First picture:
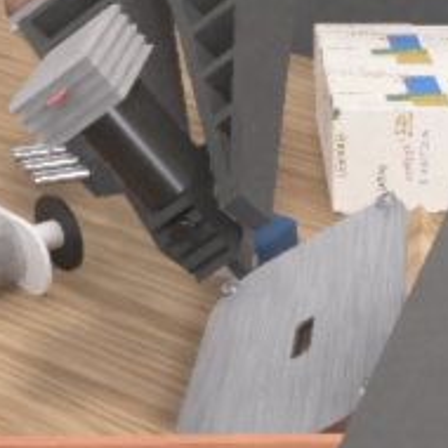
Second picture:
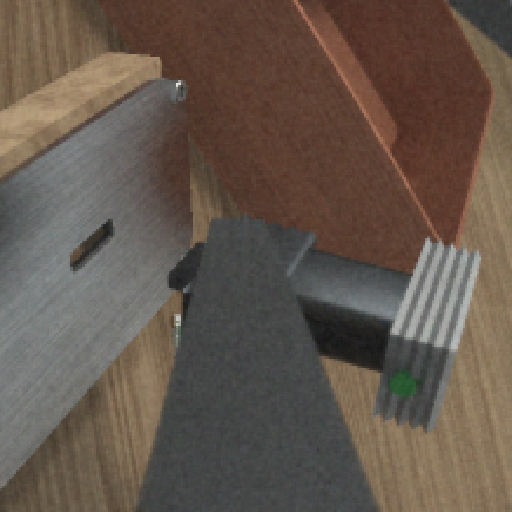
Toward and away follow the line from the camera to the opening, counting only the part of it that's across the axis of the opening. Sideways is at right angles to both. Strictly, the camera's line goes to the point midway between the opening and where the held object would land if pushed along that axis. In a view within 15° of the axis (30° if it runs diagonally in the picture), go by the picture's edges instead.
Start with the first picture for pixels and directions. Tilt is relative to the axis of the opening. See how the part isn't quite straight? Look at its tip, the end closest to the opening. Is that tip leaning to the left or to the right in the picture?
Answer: Right
